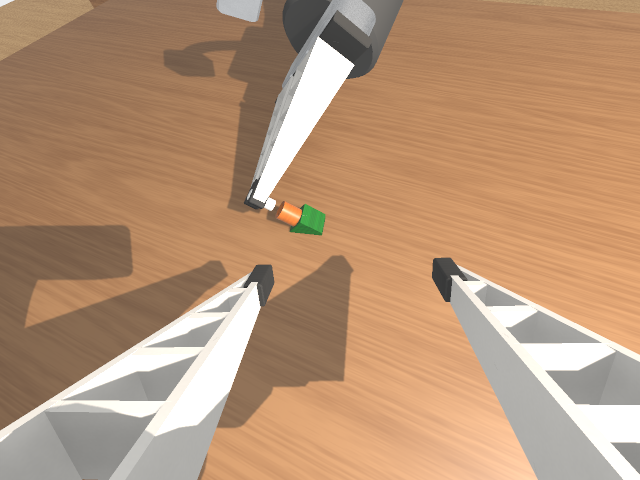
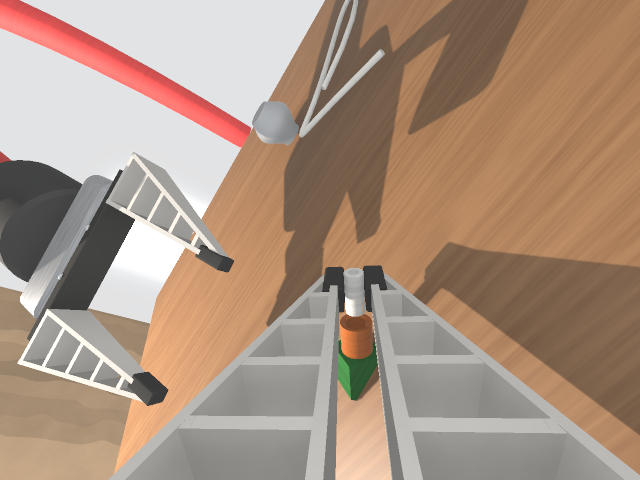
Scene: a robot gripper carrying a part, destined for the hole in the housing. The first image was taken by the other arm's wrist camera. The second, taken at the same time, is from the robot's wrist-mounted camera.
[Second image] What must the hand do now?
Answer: It's lined up and straight, so push it straight in.
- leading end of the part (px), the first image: (273, 205)
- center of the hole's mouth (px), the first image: (280, 209)
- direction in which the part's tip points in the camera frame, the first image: [0.84, 0.41, 0.37]
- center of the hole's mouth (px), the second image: (355, 321)
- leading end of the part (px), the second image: (355, 311)
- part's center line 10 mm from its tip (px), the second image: (354, 289)
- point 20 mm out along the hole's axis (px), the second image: (353, 278)
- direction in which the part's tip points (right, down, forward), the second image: [0.08, 0.93, 0.35]
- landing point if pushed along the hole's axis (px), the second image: (355, 321)
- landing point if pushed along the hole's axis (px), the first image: (280, 209)
